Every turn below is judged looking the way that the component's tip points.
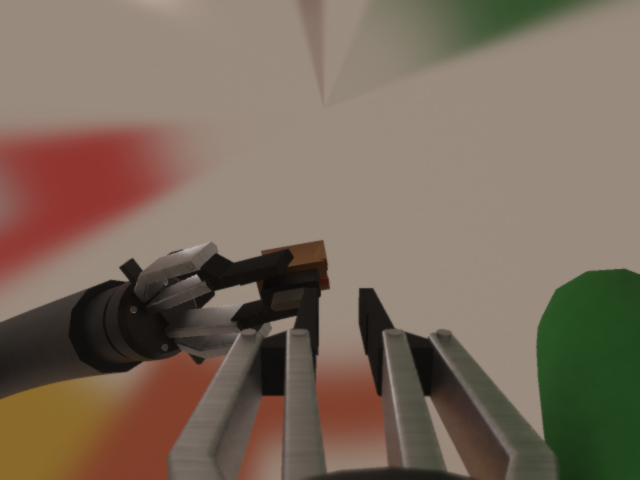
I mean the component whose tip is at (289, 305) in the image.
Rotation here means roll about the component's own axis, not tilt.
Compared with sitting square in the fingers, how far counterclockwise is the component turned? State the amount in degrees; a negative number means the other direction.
19
